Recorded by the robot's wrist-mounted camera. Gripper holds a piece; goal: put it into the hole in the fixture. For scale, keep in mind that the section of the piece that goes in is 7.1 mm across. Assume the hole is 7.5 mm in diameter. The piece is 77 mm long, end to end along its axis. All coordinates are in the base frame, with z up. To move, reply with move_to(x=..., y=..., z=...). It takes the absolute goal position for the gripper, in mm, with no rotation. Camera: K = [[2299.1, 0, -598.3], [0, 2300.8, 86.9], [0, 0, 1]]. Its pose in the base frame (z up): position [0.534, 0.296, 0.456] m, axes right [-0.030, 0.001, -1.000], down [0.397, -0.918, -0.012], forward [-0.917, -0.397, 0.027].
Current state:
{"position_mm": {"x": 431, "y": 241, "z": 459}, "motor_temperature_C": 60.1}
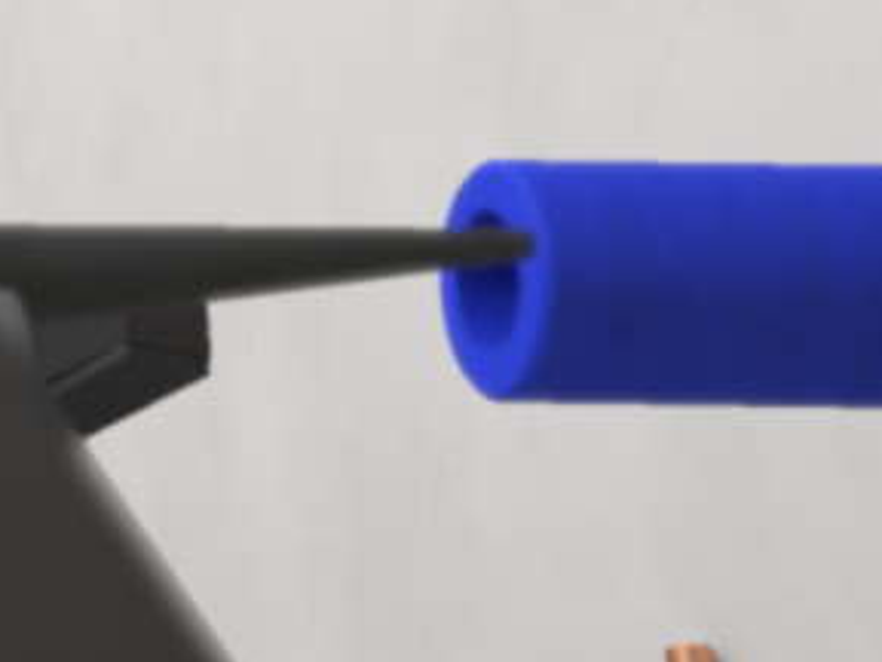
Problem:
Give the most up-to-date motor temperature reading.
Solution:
60.1 C
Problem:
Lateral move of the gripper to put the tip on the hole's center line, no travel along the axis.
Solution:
move_to(x=420, y=233, z=459)
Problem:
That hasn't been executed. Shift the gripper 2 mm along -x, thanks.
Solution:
move_to(x=429, y=241, z=459)
